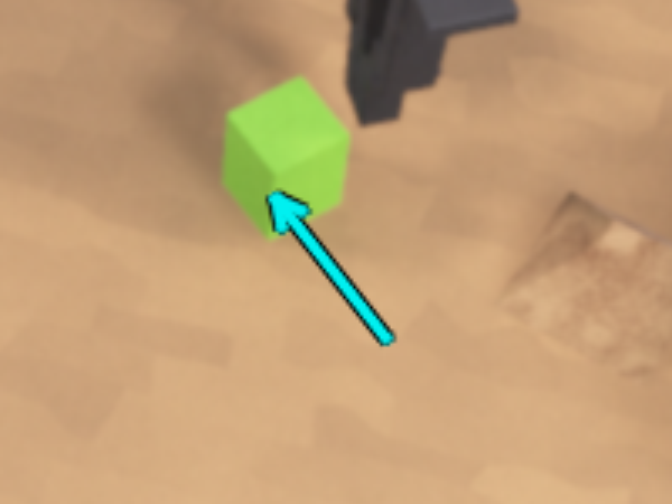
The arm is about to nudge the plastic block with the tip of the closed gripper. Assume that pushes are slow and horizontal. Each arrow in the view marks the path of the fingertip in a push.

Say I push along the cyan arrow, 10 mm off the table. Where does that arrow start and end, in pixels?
From [386, 339] to [275, 198]

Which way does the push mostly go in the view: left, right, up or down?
up

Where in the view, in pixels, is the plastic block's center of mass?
[284, 159]

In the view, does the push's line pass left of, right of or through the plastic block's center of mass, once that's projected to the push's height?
Left of it

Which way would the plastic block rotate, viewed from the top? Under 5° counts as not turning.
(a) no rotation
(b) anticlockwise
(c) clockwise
c
